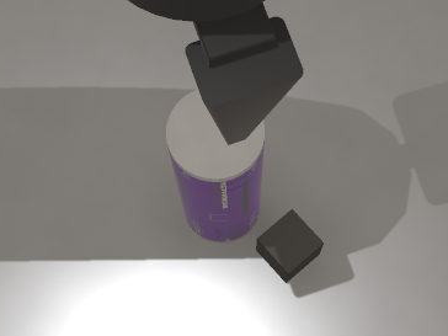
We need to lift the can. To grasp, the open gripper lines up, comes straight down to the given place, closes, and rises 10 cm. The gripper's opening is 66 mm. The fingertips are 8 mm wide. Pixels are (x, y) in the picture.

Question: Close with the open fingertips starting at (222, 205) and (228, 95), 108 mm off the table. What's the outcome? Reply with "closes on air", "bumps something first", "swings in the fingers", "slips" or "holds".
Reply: holds
